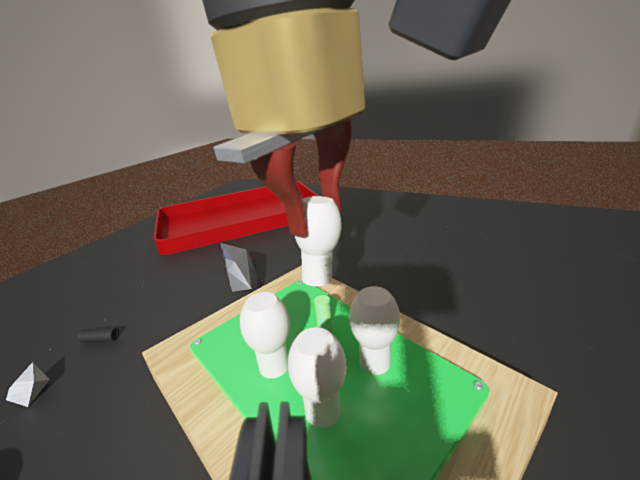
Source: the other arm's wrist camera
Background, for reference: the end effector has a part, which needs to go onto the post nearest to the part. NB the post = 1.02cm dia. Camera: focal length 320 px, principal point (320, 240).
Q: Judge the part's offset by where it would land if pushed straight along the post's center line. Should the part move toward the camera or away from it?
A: away
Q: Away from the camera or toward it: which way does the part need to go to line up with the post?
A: away
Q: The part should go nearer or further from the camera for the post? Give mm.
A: Further, 5.5 mm.
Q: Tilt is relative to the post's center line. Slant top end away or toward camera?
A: toward
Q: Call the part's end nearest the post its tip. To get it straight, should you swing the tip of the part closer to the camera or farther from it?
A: farther
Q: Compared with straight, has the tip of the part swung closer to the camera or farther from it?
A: closer
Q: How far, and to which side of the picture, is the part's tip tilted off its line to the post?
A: 6° to the left
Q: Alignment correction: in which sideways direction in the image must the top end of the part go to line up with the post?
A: Left
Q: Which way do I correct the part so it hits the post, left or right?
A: right
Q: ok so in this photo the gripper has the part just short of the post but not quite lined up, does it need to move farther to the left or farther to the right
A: farther to the right
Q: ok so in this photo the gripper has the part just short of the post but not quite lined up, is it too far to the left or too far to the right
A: too far to the left
